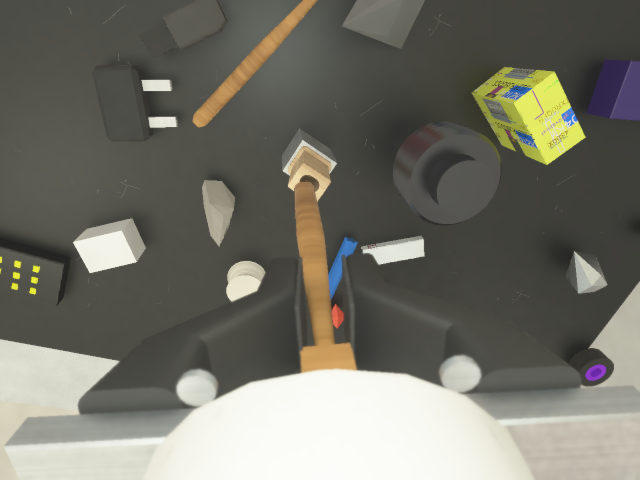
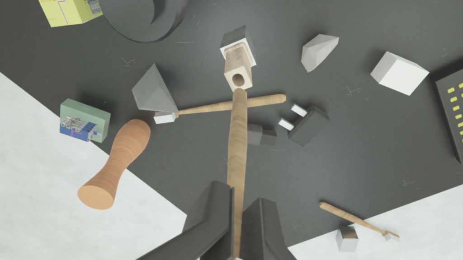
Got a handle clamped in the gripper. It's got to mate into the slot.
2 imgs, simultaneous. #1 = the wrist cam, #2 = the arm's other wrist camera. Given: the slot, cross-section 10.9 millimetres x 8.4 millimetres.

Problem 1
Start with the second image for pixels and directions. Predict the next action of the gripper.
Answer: Tilt the handle's tail end 4° further from the camera, pivoting on its leading end. Roll it 37° clockwise, as seen from its tail end. Shift the handle 1 mm to the left and 3 mm nearer to the camera. Then guide it straight in.

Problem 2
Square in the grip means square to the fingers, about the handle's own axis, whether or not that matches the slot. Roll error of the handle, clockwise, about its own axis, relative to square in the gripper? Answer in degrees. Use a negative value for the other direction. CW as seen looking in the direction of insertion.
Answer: 0

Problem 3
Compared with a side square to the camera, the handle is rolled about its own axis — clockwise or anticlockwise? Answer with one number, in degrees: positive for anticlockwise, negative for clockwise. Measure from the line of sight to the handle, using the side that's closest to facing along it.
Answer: -28
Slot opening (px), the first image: [309, 184]
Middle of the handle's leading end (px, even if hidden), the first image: [303, 186]
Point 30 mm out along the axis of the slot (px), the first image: [308, 200]
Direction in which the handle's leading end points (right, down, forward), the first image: [-0.08, -0.42, 0.91]
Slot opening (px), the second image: [238, 80]
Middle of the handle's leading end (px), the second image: [240, 91]
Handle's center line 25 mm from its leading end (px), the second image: [239, 109]
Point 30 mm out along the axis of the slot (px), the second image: [238, 103]
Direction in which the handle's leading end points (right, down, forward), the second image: [0.05, -0.59, 0.81]
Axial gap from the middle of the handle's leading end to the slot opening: 11 mm
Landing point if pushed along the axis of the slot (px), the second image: [240, 83]
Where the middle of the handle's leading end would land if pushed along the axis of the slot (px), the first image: [304, 181]

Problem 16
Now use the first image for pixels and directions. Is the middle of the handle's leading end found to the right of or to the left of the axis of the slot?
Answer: Left

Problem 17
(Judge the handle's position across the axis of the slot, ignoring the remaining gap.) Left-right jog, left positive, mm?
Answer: -3 mm
